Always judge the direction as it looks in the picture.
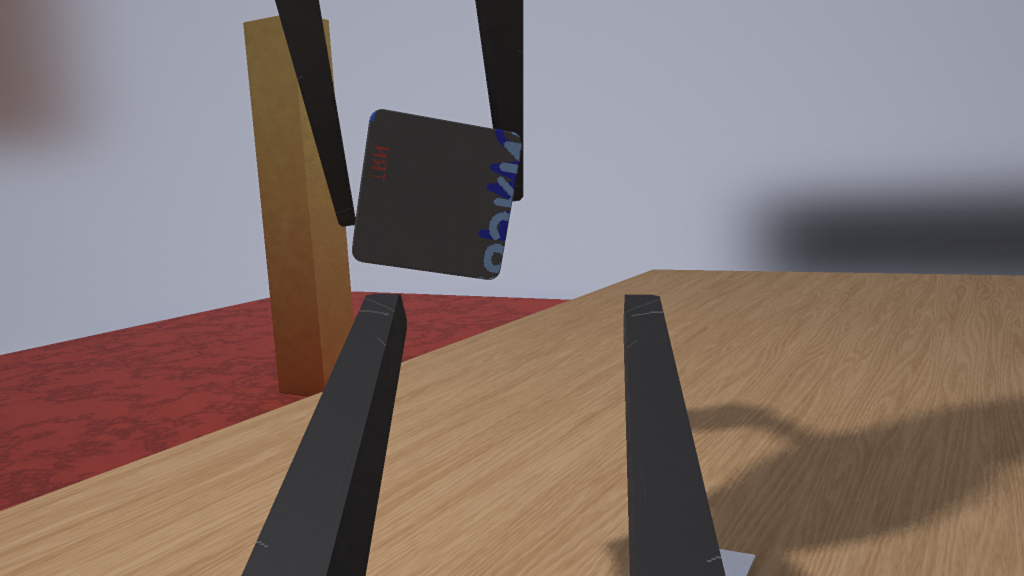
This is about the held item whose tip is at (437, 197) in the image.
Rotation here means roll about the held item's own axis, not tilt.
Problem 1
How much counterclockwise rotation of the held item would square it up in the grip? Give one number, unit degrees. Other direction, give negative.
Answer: 17

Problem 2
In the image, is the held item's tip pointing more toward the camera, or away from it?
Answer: Toward

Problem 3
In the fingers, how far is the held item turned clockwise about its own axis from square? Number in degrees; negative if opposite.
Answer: 17
